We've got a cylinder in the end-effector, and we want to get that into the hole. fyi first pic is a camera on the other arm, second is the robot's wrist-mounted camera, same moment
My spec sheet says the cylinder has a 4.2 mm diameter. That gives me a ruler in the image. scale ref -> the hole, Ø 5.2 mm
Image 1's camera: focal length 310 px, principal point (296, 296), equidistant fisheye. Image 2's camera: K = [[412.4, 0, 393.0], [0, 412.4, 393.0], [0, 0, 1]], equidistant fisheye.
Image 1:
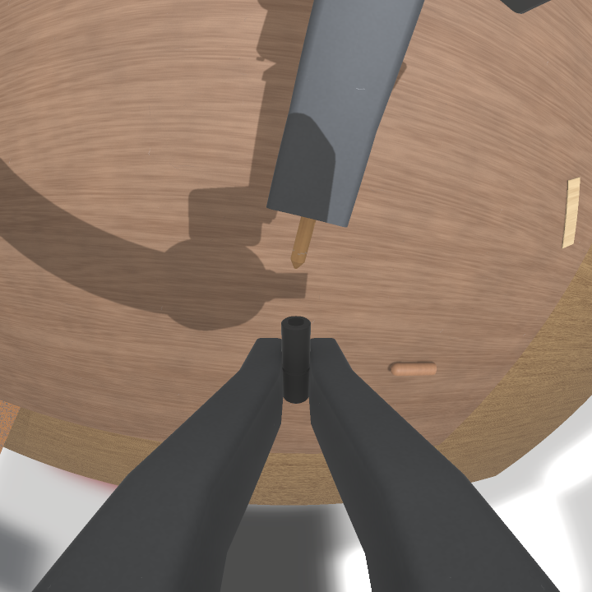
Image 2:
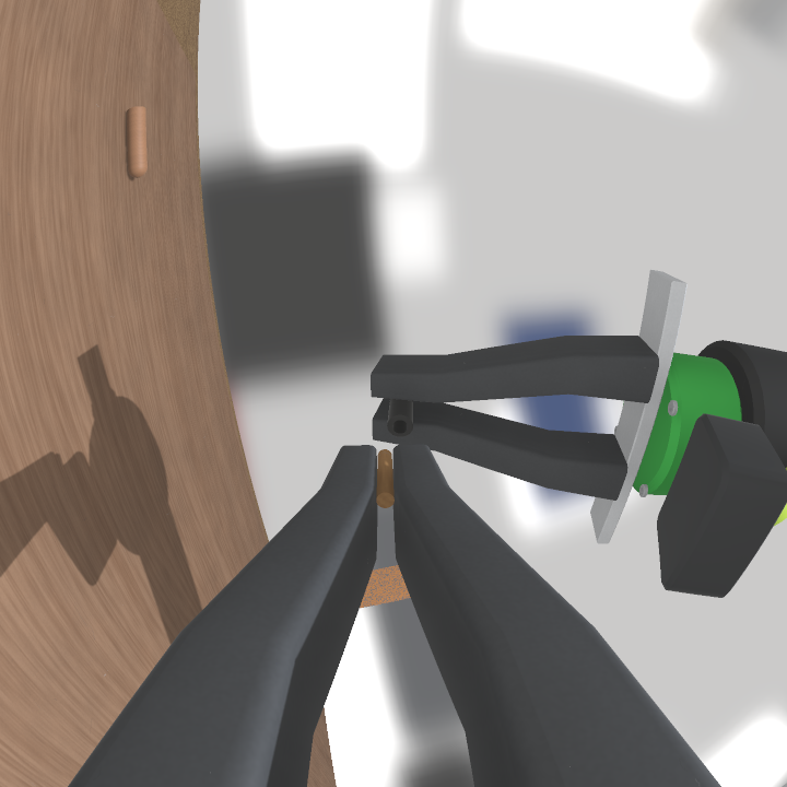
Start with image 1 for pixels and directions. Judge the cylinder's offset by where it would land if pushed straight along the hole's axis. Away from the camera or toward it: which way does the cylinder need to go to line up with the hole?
toward
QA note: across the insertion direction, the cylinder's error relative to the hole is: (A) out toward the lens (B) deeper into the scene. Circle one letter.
B
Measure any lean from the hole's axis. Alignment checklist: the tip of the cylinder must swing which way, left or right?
right
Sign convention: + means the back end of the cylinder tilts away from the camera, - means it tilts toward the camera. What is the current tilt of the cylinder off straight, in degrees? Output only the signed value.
-4
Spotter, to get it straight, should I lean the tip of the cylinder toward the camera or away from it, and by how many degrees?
Toward the camera, 4°
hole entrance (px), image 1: (296, 321)
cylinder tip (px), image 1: (295, 268)
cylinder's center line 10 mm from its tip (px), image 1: (304, 235)
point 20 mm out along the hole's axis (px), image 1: (296, 255)
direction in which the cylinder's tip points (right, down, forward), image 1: [-0.24, 0.87, 0.43]
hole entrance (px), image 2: (400, 426)
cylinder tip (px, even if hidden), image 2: (384, 452)
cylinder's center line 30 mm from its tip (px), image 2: (385, 498)
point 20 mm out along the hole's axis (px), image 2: (398, 462)
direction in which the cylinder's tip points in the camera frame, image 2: [-0.02, -0.22, 0.97]
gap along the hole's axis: 15.2 mm
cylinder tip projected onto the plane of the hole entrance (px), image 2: (387, 426)
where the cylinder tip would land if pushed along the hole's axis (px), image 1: (295, 315)
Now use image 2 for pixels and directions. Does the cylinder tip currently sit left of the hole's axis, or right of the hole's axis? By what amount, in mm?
left, 4.2 mm
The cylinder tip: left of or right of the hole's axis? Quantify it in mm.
left, 4.2 mm
